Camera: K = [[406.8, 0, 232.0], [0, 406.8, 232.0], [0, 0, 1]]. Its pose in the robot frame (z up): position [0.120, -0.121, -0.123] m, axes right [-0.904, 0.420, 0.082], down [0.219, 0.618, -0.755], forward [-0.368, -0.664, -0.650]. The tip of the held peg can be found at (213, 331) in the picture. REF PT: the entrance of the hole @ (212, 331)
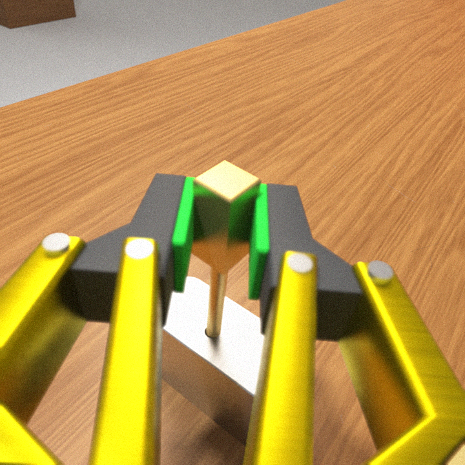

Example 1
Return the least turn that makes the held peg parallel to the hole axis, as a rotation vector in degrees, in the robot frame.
[3, -1, 0]
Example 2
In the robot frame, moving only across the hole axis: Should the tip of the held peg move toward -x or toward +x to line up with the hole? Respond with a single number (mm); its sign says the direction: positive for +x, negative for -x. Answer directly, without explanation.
0.4
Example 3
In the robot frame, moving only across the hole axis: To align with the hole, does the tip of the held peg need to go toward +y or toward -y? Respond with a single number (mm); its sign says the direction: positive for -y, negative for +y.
0.4
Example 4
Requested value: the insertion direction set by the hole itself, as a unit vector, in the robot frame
[0.00, 0.00, -1.00]
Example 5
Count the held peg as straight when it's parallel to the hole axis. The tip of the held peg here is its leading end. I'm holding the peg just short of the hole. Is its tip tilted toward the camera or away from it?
Away from the camera.
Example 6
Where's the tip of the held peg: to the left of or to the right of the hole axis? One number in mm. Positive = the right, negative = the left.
0.5
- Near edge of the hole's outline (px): (211, 338)
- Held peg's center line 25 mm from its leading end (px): (217, 284)
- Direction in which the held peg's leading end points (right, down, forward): [-0.08, 0.72, 0.69]
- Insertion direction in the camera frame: [-0.08, 0.76, 0.65]
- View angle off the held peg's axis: 32.4°
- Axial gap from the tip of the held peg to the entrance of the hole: 0.3 mm
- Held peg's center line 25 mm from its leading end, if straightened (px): (218, 280)
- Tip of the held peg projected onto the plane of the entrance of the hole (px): (213, 332)
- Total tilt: 3.2°
